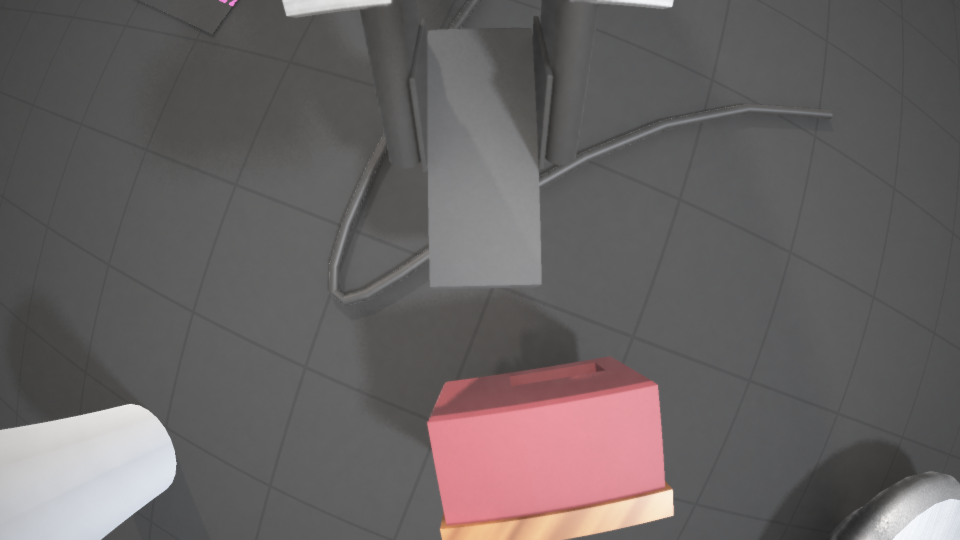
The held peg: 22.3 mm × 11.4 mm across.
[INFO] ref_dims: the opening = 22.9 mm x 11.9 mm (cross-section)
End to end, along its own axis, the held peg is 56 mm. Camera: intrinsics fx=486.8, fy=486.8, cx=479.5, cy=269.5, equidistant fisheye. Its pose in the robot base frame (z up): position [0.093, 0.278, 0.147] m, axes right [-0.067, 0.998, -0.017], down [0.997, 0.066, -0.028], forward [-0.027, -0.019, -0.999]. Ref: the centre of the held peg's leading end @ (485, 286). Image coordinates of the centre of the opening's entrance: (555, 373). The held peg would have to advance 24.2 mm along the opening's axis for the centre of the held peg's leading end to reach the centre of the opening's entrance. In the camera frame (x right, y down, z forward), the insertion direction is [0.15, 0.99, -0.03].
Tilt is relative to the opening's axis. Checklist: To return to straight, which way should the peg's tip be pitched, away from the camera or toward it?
The tip should be pitched 2.7° toward the camera.

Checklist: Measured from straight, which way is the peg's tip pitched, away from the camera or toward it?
The tip is pitched 2.7° away from the camera.

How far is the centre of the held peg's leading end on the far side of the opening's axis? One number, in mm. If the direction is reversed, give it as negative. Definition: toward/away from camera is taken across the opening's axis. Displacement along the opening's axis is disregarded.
-18

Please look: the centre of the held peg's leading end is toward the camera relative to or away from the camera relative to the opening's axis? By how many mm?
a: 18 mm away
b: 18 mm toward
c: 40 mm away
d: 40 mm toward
b

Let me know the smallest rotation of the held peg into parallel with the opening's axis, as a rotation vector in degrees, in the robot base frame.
[1, -3, 7]

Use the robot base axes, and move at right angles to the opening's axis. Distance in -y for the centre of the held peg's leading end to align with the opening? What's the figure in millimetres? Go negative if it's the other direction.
-14

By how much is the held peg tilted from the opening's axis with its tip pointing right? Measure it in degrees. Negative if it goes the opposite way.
-7.4

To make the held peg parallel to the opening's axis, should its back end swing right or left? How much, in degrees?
left, 7.4°

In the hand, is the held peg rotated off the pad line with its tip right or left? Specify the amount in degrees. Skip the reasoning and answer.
0.0°

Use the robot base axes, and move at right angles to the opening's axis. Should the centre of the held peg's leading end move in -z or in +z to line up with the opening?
-z

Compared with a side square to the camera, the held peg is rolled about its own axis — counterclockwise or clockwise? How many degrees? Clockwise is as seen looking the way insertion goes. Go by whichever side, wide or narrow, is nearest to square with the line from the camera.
0.0°

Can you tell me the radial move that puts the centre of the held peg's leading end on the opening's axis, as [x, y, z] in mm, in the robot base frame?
[-3.0, 13.6, -16.9]

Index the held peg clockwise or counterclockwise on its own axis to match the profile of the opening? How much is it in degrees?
clockwise, 0.1°

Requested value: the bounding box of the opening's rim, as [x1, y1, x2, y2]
[509, 362, 605, 386]

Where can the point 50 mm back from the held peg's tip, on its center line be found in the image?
(480, 60)

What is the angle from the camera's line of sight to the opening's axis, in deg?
78.4°

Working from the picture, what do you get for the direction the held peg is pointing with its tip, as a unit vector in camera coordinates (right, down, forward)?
[0.02, 1.00, 0.03]

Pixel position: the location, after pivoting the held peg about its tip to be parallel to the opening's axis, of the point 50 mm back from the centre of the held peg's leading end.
(452, 67)

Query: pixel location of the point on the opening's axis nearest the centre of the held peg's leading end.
(542, 277)

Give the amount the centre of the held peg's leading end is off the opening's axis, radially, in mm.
22 mm
